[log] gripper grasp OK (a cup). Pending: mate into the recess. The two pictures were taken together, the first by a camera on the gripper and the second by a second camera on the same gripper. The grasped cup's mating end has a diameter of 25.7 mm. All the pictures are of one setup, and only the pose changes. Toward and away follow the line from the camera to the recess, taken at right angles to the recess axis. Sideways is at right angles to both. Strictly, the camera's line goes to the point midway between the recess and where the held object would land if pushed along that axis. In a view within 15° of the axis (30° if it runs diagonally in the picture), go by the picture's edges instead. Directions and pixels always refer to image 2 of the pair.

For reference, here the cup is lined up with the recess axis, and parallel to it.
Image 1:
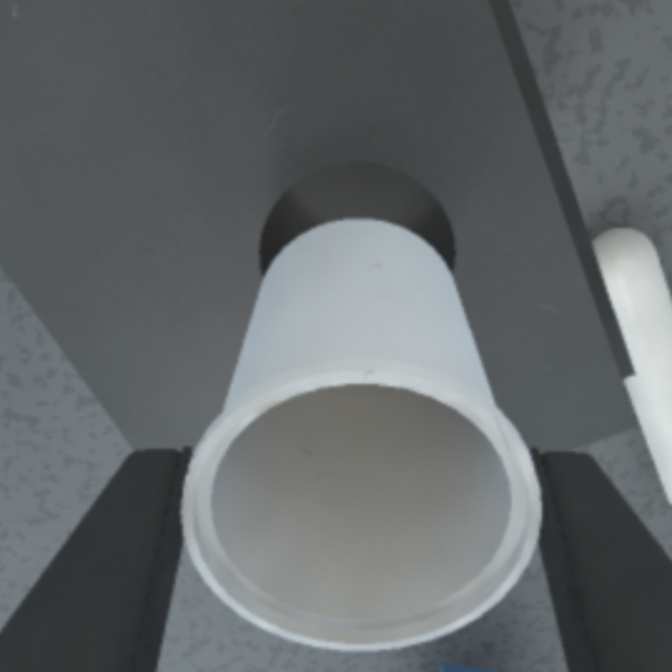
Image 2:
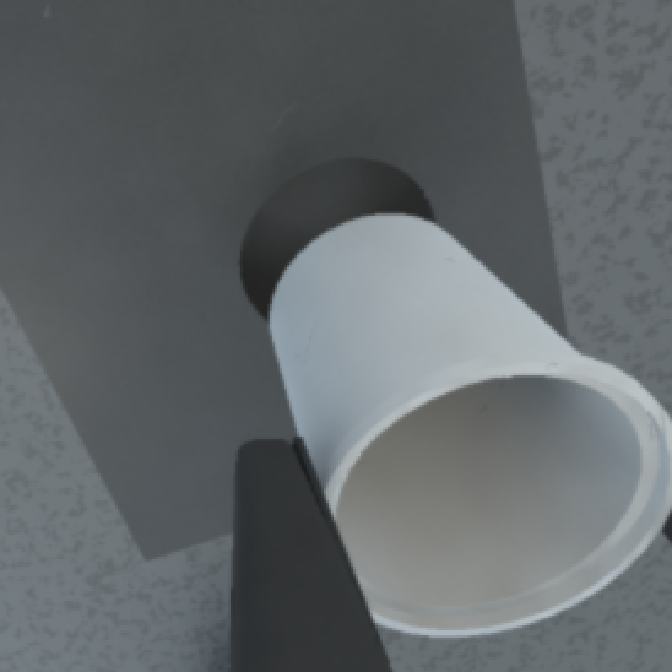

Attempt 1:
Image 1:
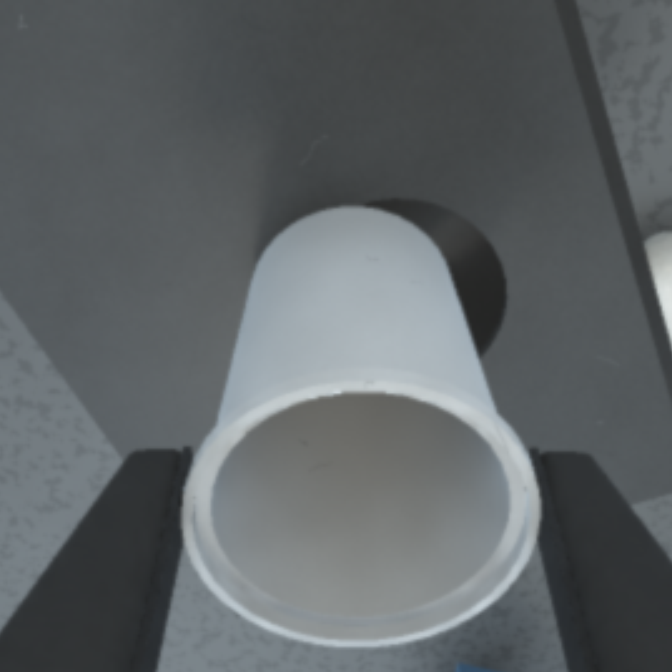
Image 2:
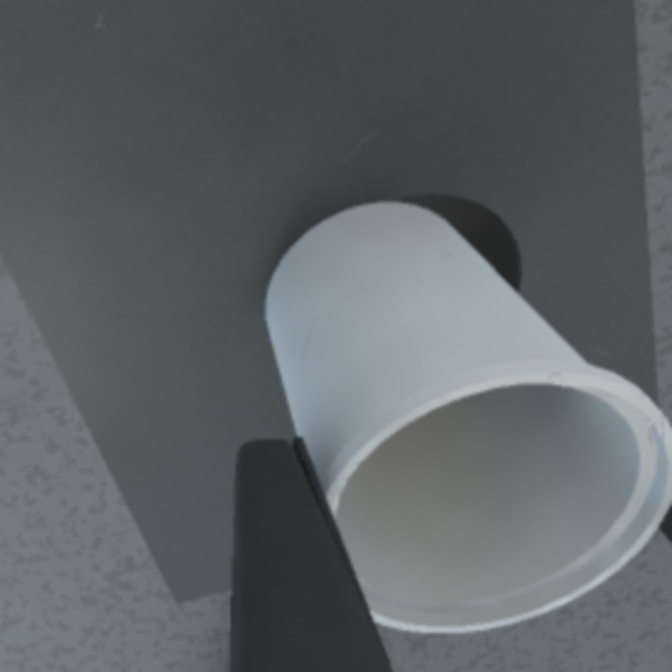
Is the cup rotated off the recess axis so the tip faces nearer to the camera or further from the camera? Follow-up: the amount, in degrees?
nearer, 2°

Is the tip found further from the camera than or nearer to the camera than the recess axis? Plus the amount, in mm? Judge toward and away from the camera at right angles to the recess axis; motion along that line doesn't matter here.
nearer, 4 mm

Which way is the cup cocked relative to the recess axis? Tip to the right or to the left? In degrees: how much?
left, 2°

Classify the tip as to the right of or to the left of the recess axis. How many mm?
left, 5 mm

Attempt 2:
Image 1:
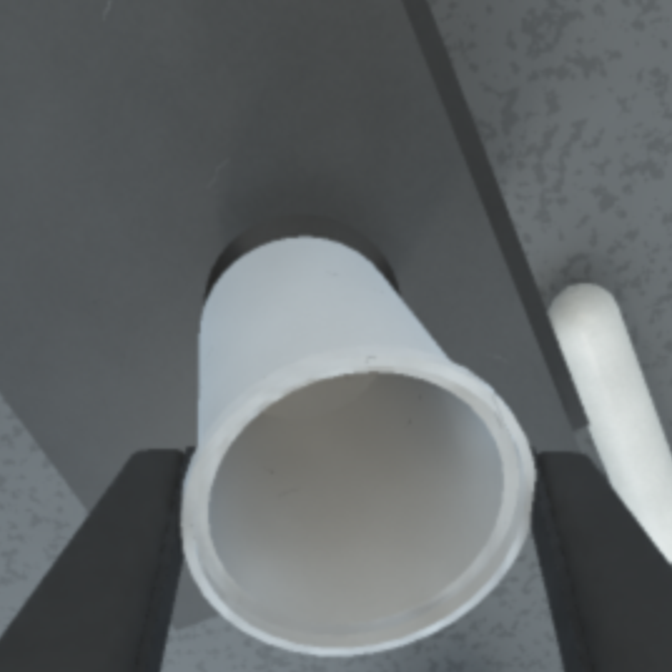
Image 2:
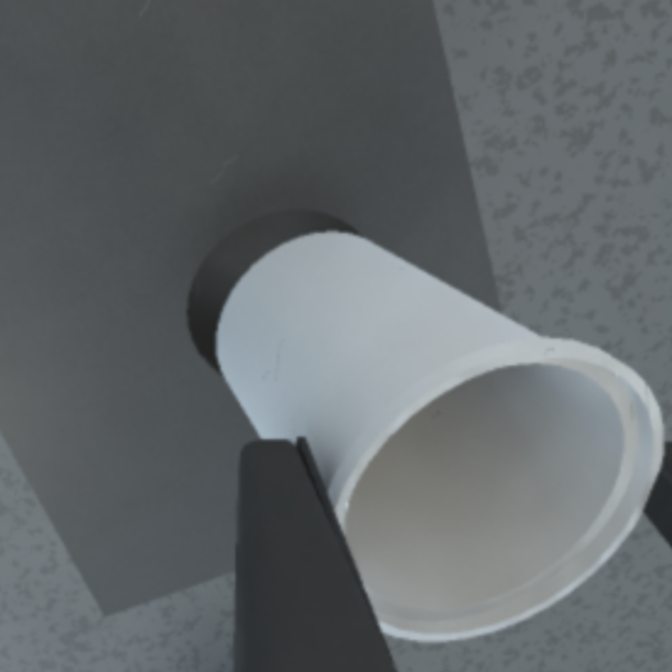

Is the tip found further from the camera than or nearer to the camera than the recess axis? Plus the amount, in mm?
nearer, 2 mm

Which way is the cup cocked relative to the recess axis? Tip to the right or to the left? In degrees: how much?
left, 8°

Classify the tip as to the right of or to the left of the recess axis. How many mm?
right, 2 mm
